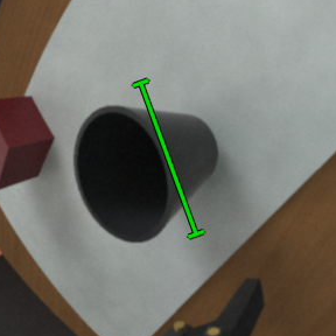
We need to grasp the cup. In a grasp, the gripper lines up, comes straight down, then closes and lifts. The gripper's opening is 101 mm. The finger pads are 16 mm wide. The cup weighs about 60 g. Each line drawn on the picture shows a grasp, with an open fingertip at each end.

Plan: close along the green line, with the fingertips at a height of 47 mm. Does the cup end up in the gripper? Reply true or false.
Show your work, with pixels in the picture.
Open fingertips: (140, 83) and (196, 234)
Way in: clear.
The fingers overlap it by 34 mm from their tips.
Width at the pads: 76 mm
Once gripped, the pads press on it about 10° from head-on.
Weight: about 60 g
Center of mass: (158, 160), 12 mm horizontally from the middle of where it's gripped
The pads can hold that.
Answer: true
